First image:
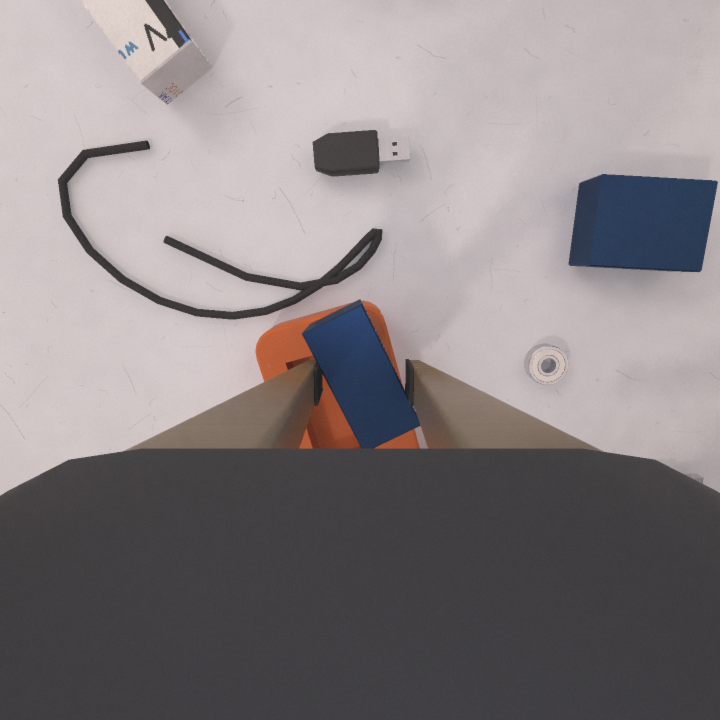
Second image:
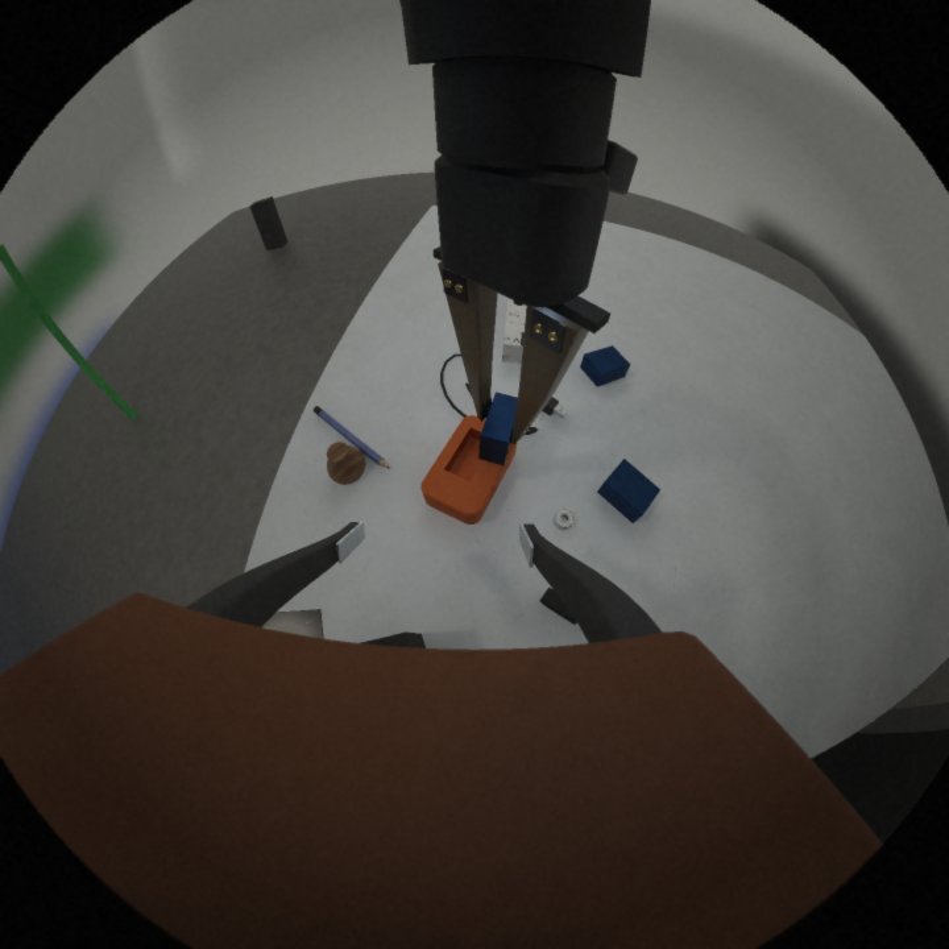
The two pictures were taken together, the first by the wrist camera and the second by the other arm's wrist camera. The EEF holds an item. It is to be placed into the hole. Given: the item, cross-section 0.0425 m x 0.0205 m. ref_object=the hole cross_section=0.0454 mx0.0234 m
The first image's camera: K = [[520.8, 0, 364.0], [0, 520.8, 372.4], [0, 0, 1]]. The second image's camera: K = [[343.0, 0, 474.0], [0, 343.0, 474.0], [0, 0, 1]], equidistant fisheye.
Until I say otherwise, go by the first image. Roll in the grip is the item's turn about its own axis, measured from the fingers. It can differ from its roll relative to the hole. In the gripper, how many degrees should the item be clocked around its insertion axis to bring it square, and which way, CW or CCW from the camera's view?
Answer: 26° CW

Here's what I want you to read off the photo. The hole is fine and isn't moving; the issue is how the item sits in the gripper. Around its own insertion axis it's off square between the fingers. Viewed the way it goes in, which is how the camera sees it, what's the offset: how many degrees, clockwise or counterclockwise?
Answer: 26 degrees counterclockwise

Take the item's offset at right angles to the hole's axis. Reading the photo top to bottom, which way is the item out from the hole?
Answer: Toward the top

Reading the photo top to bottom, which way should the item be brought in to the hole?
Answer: Toward the bottom

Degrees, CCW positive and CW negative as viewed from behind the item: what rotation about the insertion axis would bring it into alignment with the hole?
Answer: -11°

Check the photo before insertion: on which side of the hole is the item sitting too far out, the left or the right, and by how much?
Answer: The right, 12 mm

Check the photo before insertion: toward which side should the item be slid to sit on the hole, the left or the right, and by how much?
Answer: The left, 12 mm
